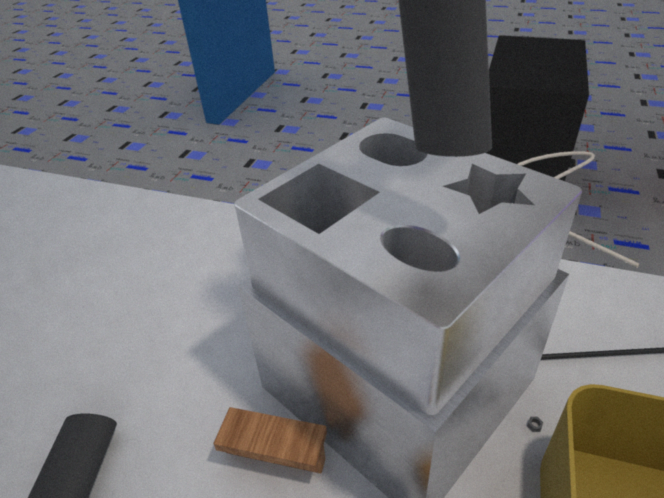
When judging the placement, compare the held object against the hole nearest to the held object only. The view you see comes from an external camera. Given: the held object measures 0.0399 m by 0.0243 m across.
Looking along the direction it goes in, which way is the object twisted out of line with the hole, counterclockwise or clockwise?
It's twisted 1.9° clockwise out of line.

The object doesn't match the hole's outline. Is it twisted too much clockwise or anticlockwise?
clockwise

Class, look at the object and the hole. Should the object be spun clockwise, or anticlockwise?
anticlockwise

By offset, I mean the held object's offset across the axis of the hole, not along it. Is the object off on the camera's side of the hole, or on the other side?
the other side

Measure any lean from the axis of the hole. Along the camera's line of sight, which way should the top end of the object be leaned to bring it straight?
Toward the camera

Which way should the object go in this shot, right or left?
It should go left.

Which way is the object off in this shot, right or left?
It's off to the right.

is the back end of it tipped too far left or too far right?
left
